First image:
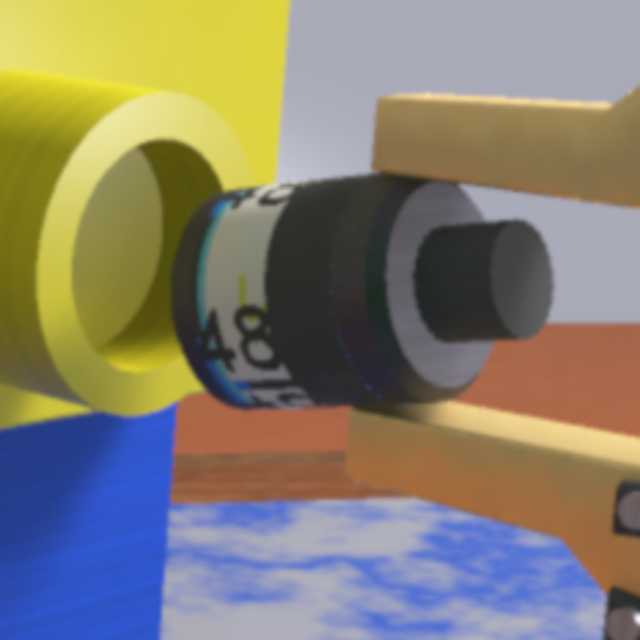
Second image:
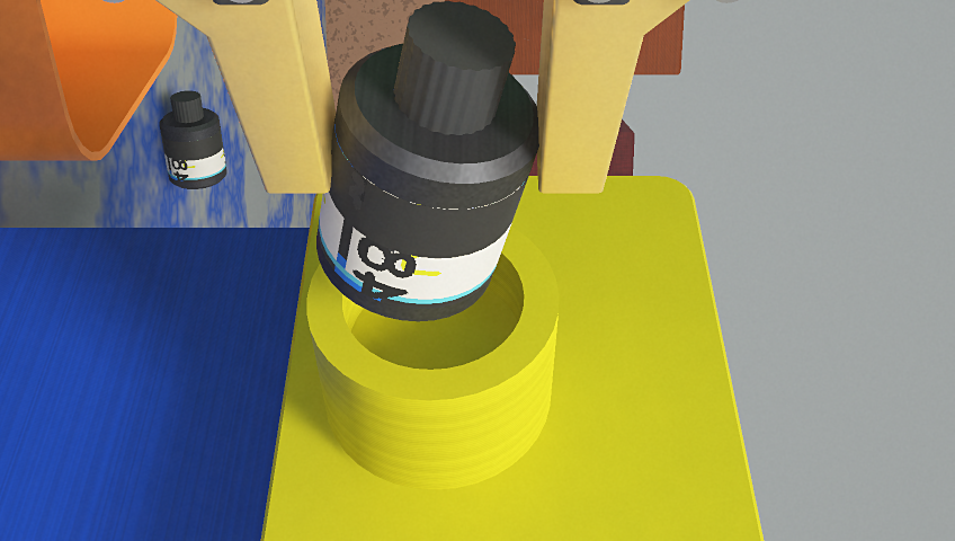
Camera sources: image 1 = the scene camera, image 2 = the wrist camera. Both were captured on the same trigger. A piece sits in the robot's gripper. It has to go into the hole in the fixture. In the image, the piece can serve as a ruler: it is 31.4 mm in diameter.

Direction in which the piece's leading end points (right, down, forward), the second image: [-0.22, 0.64, 0.73]
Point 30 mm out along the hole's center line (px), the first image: (318, 289)
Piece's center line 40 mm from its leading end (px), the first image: (468, 283)
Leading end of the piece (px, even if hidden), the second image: (404, 257)
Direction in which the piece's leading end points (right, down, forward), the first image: [-0.83, 0.05, 0.56]
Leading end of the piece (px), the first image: (233, 300)

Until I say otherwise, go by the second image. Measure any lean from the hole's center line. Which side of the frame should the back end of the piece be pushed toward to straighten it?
Left

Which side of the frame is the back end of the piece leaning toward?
Right
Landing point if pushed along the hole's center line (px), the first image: (163, 285)

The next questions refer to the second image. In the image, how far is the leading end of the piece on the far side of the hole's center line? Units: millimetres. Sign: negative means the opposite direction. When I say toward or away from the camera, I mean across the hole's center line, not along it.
-1.9

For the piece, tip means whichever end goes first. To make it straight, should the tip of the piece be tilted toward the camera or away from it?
The tip should be tilted 2° toward the camera.

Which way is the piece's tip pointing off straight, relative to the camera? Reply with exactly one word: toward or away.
away
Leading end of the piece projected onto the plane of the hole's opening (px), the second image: (408, 305)
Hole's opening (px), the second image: (433, 295)
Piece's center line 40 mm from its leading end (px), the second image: (450, 81)

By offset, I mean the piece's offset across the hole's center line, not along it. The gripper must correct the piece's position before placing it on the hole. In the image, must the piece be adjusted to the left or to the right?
To the right
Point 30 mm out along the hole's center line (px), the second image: (427, 178)
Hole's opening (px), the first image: (154, 255)
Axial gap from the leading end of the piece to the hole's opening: 13.3 mm
